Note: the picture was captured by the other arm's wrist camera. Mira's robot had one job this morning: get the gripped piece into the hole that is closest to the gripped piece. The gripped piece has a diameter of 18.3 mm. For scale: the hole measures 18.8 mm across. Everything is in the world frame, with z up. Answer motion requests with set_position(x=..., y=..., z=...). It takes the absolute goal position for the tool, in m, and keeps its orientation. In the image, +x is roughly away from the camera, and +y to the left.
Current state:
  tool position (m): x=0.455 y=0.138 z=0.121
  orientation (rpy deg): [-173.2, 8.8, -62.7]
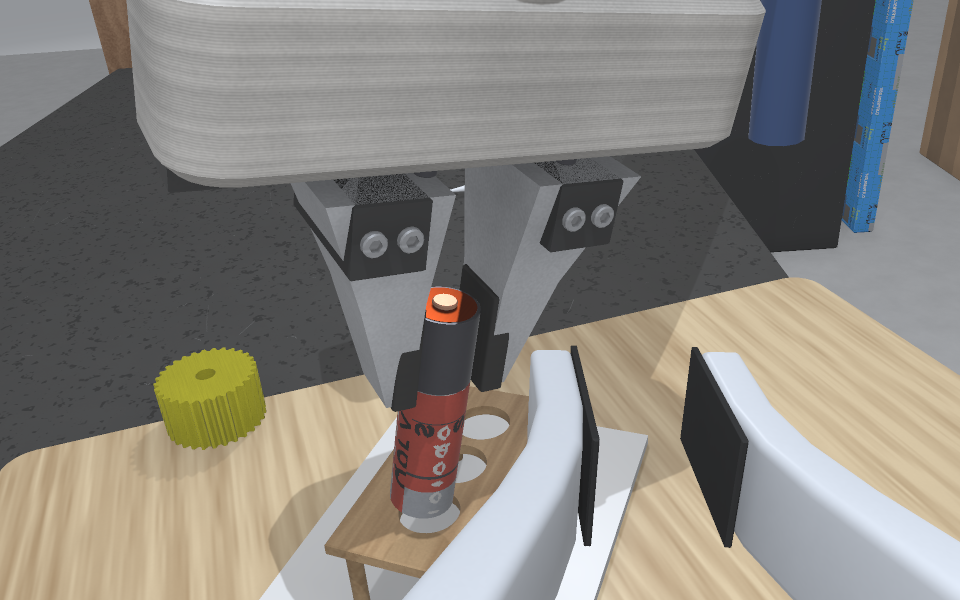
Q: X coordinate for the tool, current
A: 0.455
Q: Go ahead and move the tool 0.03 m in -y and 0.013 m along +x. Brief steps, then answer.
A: Now at x=0.455 y=0.138 z=0.121
Move by x=0.013 y=-0.030 z=0.000
x: 0.455 + 0.013 = 0.468
y: 0.138 - 0.030 = 0.108
z: 0.121 + 0.000 = 0.121
Final answer: set_position(x=0.468, y=0.108, z=0.121)
